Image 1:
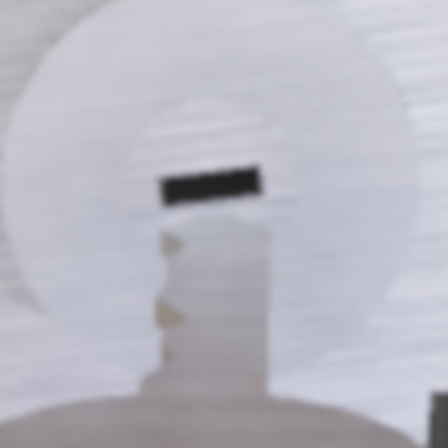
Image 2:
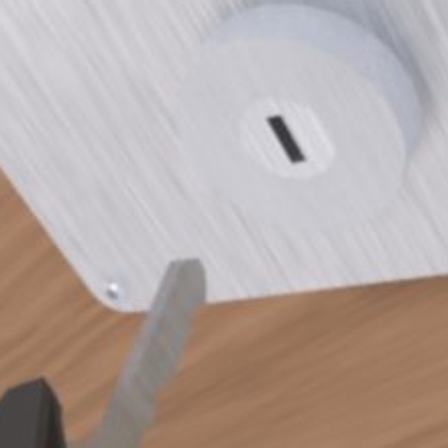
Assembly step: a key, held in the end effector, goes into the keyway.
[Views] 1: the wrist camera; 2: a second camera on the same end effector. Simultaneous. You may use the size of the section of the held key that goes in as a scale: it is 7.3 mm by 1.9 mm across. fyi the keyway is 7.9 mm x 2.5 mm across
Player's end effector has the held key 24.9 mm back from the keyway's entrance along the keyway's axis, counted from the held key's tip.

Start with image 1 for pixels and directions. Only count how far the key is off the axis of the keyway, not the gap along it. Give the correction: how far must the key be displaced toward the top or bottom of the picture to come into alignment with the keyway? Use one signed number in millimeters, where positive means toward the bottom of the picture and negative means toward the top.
+3 mm
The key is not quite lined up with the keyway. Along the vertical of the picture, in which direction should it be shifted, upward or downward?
Downward
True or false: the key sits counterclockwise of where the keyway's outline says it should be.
False.
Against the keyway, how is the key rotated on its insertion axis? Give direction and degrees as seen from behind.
Clockwise 7°
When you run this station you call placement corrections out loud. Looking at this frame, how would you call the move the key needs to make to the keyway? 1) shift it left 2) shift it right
1
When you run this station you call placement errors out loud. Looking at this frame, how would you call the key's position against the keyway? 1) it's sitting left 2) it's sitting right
2
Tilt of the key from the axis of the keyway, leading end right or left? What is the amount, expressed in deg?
1° right
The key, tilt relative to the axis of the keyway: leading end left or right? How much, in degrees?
1° right
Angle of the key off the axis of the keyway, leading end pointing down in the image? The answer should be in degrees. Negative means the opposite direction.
-6
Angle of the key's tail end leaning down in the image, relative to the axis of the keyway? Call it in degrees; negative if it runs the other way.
6
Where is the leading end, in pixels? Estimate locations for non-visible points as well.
(217, 227)
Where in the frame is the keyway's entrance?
(210, 186)
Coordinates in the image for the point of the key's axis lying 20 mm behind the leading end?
(207, 335)
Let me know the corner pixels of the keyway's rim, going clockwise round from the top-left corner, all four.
(157, 177), (260, 164), (264, 195), (161, 208)
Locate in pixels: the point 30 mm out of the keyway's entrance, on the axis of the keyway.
(206, 282)
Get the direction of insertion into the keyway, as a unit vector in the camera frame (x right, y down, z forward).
[0.02, -0.18, 0.98]
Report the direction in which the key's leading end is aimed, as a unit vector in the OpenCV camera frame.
[0.04, -0.28, 0.96]
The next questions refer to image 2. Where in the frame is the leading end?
(195, 264)
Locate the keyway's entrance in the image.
(286, 139)
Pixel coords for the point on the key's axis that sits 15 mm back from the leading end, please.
(158, 355)
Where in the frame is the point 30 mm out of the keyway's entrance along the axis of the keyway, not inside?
(199, 297)
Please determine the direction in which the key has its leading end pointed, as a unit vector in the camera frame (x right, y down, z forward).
[0.33, -0.73, 0.60]
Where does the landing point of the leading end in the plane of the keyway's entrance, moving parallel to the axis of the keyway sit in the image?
(267, 136)
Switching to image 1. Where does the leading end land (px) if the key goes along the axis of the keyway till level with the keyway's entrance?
(219, 154)
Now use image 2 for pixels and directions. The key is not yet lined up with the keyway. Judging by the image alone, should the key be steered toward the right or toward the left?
Toward the right
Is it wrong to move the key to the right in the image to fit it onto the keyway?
No
